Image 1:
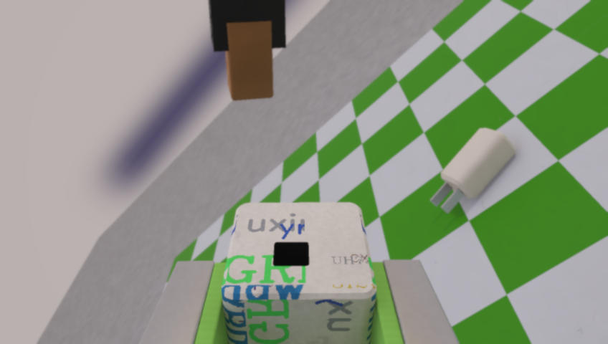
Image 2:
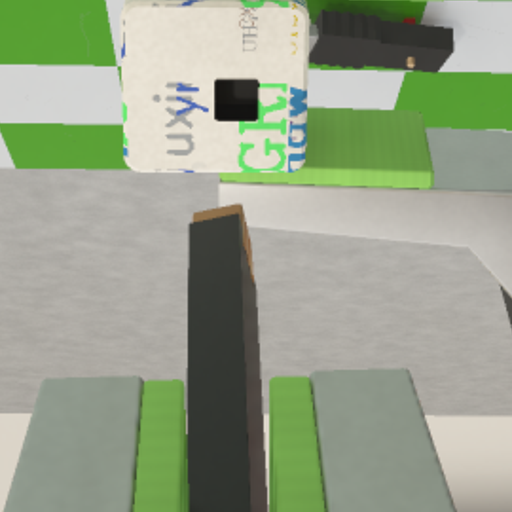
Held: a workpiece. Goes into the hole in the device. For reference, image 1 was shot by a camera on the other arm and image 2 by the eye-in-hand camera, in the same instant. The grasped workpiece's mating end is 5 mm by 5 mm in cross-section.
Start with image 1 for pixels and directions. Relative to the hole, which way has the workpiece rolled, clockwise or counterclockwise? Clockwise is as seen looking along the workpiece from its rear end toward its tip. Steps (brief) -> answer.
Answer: Across its tip, its midline runs from [229, 93] to [270, 90]
Matched to the hole, that would run from [229, 91] to [270, 91]
So it's rolled about 13° counterclockwise
Answer: Counterclockwise

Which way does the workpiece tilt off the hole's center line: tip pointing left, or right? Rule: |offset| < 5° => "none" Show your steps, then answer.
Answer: Tip at [250, 91]
10 mm back along its center line: [246, 6]
If it were straight, that would be at [244, 5]
The difference has a component of 1.3 px right
At about 9.15 px/mm, that's 1.3 / 9.15 = 0.1 mm
Its rear end leans asin(0.1 / 10) = 1° that way, so its tip points left
Answer: none

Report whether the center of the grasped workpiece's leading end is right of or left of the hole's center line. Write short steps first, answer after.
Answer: Tip at [250, 91], hole at [291, 253]
Gap along the axis ≈ 24.9 mm
Pushed straight in, it lands at [260, 246]
Its miss has a component of 31.0 px left
Scale that way ≈ 6.71 px/mm
Offset = 31.0 / 6.71 = 4.6 mm
Answer: Left

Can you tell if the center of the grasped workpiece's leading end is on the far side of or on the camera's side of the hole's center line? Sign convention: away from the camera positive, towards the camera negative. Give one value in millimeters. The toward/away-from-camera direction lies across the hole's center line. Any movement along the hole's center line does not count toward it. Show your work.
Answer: Image 1: tip at [250, 91], hole at [291, 253]
Image 2: tip at [222, 229], hole at [236, 100]
Let g be the gap along the axis, d the offset away from image 1's camera, and s the offset to the right in image 1
s ≈ -4.6 mm
In image 1 it looks 19.5 mm out along the axis: 0.74 g + 0.67 d + 0.03 s = 19.5
In image 2 it looks -1.7 mm across the axis (right is positive): -1.0 d - 0.04 s = -1.7
Solving: g = 24.8 mm, d = 1.9 mm
Answer: 1.9
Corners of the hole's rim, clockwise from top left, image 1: [274, 241], [308, 241], [309, 266], [272, 266]
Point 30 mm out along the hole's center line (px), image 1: [288, 53]
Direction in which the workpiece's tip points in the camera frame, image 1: [-0.02, 0.84, 0.54]
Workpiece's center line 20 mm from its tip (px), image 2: [224, 331]
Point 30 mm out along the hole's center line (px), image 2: [238, 207]
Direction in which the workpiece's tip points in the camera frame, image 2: [-0.05, -0.33, 0.94]
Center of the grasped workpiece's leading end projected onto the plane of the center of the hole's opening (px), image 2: [223, 137]

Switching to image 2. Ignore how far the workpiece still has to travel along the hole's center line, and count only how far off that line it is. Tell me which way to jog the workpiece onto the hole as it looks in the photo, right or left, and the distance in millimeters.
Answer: Right, 1.6 millimeters

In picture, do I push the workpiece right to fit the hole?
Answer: Yes
